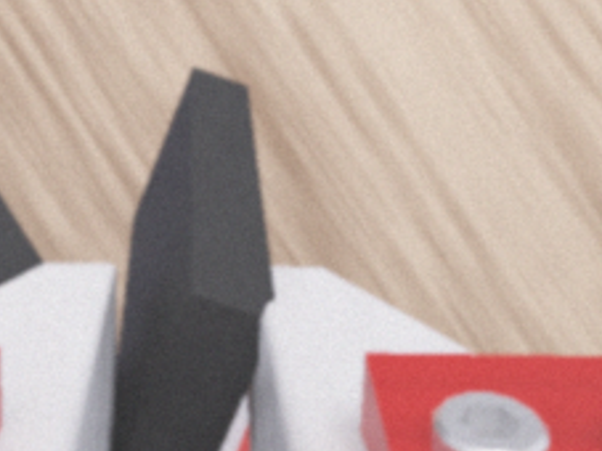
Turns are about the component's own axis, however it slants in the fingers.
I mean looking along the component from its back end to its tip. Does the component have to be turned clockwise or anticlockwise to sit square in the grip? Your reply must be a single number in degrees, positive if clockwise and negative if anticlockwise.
-20
